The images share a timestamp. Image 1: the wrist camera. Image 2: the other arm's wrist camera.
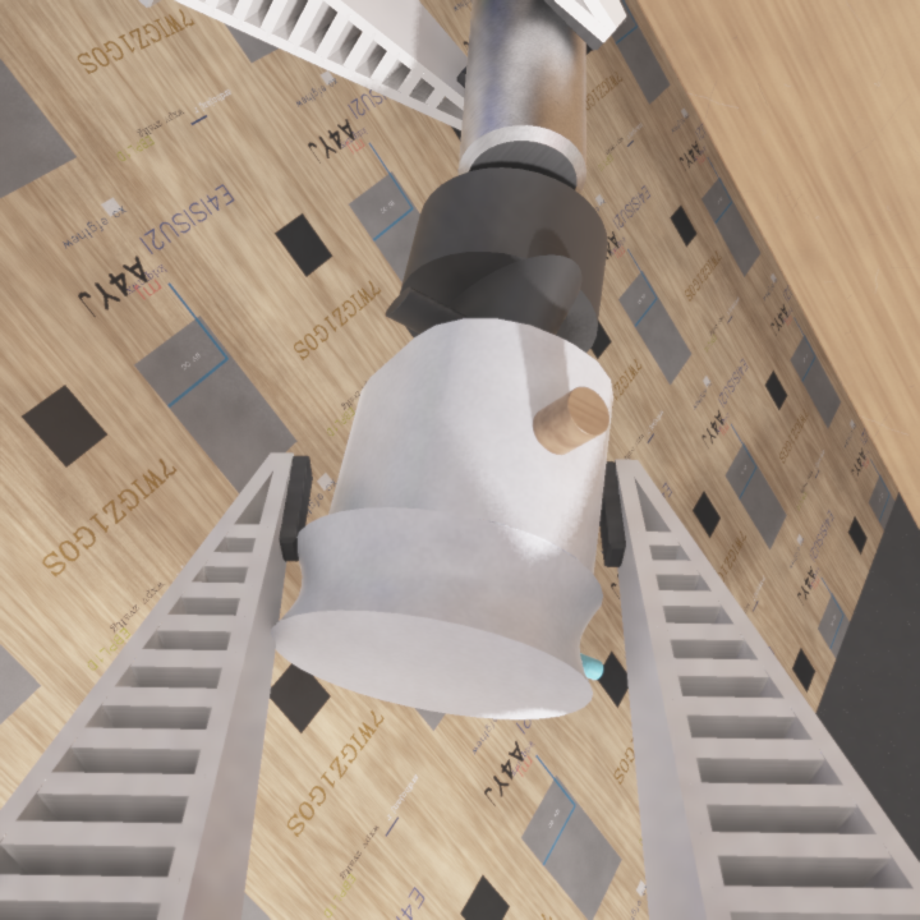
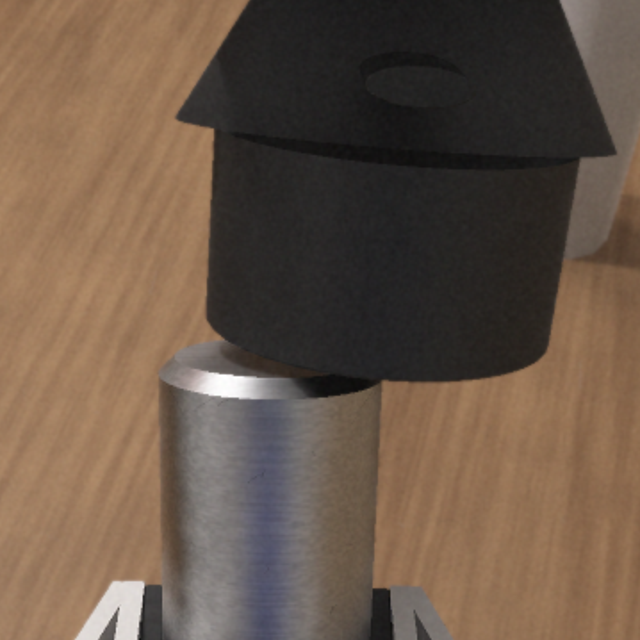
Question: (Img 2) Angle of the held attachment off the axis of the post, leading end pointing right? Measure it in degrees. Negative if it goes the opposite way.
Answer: -3
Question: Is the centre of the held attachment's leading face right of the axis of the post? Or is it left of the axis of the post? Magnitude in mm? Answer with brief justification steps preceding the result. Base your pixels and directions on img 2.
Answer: Leading end at [376, 327], post at [270, 356]
Gap along the axis ≈ 1.9 mm
Pushed straight on, it lands at [375, 347]
Its miss has a component of 104.0 px right
Scale that way ≈ 11.05 px/mm
Offset = 104.0 / 11.05 = 9.4 mm
Final answer: right, 9.4 mm
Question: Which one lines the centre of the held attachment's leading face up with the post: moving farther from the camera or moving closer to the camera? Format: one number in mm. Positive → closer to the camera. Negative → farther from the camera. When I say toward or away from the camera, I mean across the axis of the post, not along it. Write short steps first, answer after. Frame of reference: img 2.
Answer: Img 2: leading end at [376, 327], post at [270, 356]
Img 1: leading end at [512, 239], post at [521, 182]
Let g be the gap along the axis, d the offset away from img 2's camera, and s the offset to the right in img 2
s ≈ 9.4 mm
In img 2 it looks 2.8 mm out along the axis: 0.98 g + 0.2 d - 0.01 s = 2.8
In img 1 it looks -1.2 mm across the axis (right is positive): 0.82 d - 0.58 s = -1.2
Solving: g = 1.9 mm, d = 5.2 mm
Final answer: +5.2
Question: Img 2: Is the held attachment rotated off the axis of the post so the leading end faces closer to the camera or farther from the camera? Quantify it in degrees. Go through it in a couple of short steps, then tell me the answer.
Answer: If it were straight, the held attachment would be seen about 80° from end-on
It's seen about 74° from end-on
Its tail end leans 80 - 74 = 6° closer to the camera, so its leading end points farther from the camera
Final answer: farther, 6°
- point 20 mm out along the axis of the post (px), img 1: [518, 284]
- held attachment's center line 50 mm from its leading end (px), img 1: [460, 508]
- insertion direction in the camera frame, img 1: [0.06, -0.88, 0.47]
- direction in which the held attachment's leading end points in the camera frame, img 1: [0.17, -0.86, 0.47]
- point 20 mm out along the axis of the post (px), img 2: [274, 117]
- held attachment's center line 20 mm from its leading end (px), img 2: [400, 96]
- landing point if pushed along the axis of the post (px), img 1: [512, 230]
